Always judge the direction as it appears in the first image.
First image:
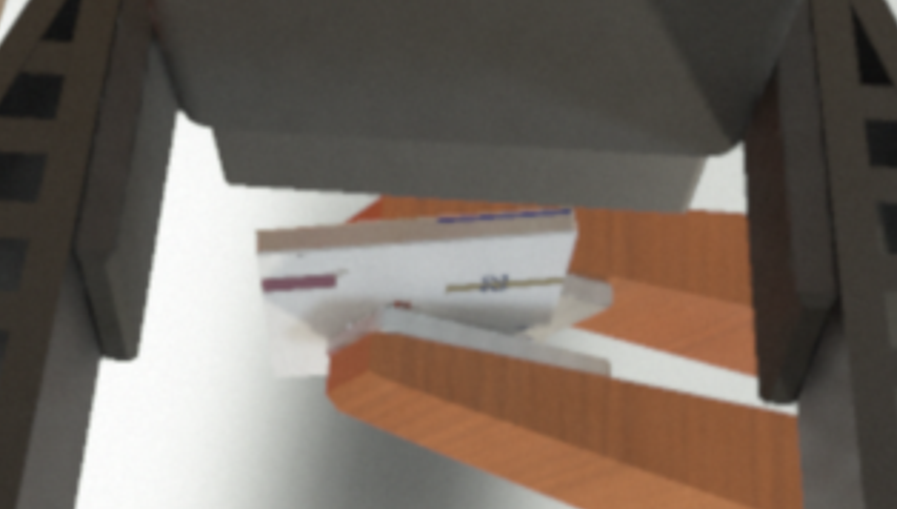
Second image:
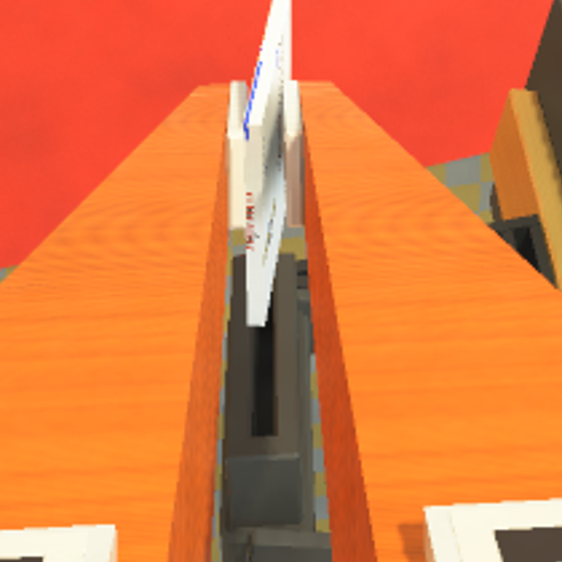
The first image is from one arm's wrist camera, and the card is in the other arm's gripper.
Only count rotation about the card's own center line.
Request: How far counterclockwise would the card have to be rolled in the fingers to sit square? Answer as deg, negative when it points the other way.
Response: -9
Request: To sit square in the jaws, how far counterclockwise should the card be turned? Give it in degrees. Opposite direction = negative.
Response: -9
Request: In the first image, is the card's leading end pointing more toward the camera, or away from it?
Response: Toward
